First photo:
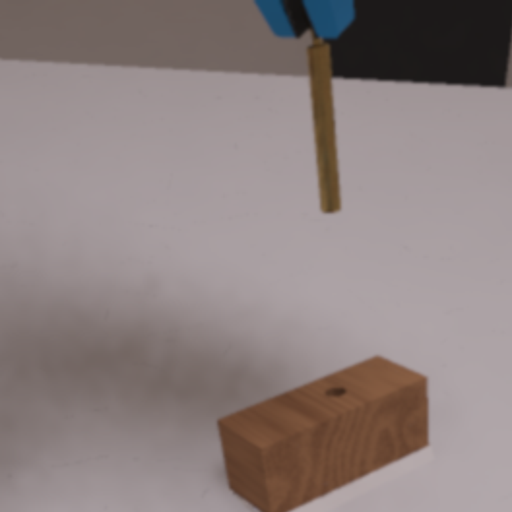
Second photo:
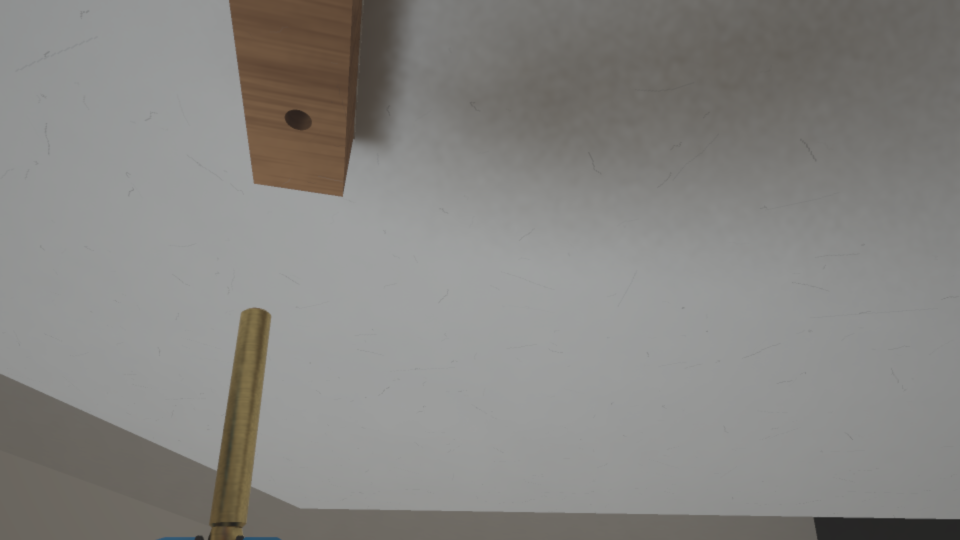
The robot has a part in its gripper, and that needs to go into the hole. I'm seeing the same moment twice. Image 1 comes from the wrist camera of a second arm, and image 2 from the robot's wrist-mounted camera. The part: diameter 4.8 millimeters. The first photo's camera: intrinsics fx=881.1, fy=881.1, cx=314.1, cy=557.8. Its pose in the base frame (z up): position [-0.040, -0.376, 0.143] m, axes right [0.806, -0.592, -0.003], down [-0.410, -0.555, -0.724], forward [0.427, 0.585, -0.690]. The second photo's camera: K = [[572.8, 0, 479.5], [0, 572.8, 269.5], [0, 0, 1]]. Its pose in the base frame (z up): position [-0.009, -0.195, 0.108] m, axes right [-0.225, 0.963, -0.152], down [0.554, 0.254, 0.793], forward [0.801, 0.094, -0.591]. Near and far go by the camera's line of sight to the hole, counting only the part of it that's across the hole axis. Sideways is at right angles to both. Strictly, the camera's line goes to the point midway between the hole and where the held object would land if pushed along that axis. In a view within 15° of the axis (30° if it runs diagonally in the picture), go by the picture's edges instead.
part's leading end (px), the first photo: [331, 211]
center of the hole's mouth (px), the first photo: [335, 392]
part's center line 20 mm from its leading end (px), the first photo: [323, 112]
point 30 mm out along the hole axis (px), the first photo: [324, 273]
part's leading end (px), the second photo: [256, 312]
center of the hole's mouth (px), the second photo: [298, 120]
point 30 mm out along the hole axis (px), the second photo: [266, 238]
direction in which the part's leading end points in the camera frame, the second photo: [-0.07, -0.86, 0.50]
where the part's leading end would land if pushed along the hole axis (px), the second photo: [302, 134]
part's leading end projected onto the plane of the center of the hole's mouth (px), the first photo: [345, 386]

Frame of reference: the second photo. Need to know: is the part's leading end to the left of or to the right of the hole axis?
right

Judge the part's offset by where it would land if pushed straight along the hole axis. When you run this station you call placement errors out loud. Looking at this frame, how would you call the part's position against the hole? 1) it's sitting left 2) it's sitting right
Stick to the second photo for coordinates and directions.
2

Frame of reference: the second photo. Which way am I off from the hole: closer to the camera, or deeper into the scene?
Deeper into the scene.

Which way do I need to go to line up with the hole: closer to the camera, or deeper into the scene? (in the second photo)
Closer to the camera.

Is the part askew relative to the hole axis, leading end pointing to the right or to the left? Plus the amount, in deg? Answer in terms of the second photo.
5.7° left

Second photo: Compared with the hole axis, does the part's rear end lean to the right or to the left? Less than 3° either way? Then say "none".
right

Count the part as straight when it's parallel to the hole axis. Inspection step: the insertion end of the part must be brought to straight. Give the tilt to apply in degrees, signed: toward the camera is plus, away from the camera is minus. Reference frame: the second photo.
-2.5°
